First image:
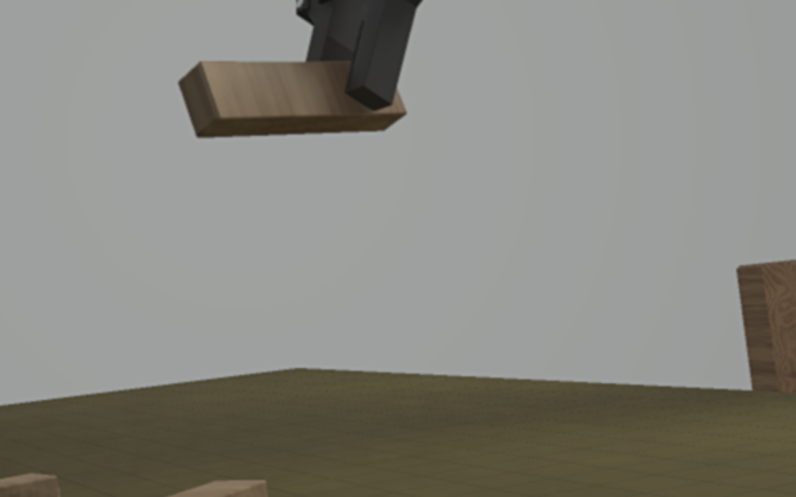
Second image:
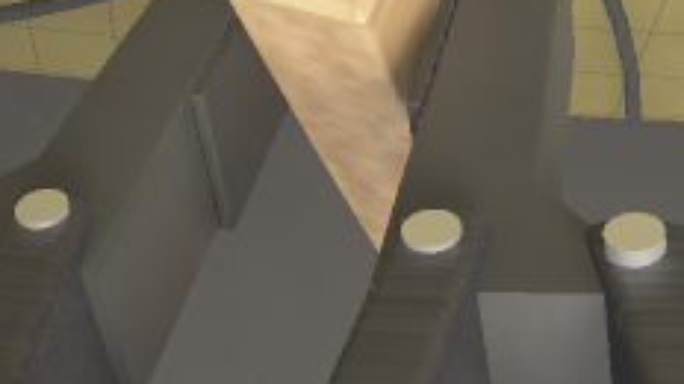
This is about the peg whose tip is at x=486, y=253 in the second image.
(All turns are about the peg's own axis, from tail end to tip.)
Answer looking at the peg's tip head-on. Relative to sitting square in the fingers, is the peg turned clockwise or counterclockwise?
counterclockwise
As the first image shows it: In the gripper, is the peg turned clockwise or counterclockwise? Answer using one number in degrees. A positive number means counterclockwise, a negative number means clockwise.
14
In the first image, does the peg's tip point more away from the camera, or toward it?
toward
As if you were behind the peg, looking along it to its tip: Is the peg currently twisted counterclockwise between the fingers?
no
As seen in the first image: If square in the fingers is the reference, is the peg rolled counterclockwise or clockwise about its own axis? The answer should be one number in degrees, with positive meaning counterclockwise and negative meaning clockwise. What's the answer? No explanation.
14
